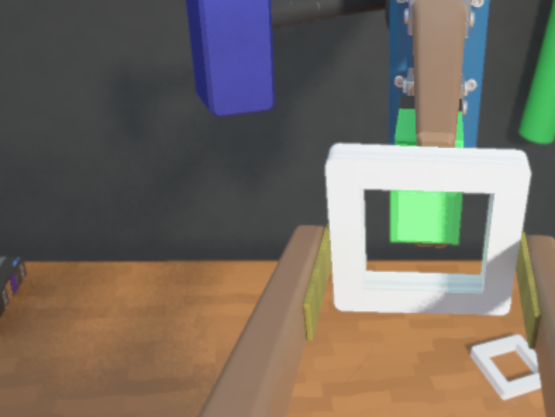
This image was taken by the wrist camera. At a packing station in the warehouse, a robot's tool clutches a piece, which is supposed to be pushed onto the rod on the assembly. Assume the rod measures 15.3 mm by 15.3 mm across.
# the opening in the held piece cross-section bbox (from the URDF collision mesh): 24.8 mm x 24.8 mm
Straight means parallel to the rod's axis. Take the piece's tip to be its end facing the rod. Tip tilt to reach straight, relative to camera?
2° away from the camera.

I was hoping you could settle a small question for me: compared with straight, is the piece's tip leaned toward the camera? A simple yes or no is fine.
Yes

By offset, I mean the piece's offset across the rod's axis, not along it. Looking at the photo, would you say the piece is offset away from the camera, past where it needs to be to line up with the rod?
No

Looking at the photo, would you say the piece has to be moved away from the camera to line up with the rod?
Yes

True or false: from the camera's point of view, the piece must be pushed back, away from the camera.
True
